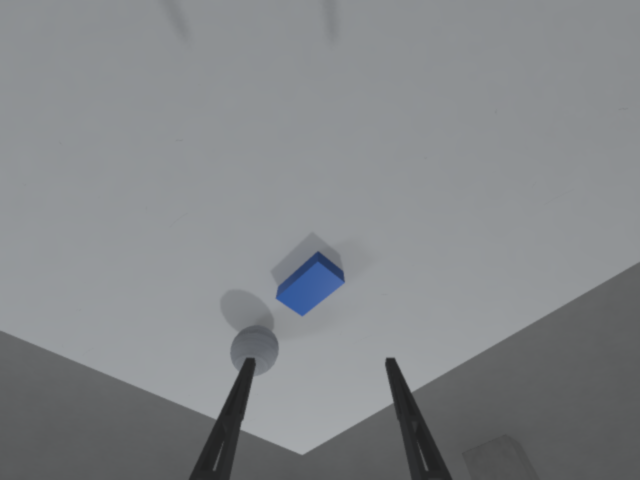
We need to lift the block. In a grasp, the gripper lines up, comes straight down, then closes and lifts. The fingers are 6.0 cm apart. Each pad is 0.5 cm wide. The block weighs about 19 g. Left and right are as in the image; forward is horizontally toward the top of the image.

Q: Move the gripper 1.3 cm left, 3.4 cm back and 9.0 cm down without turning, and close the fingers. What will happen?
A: It's held firmly, and lifts cleanly.

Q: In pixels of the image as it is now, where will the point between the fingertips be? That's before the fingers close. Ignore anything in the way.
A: [303, 290]

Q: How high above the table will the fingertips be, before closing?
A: 0.9 cm

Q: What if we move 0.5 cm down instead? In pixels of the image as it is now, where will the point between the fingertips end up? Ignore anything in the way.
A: [320, 351]

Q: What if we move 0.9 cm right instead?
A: [340, 360]
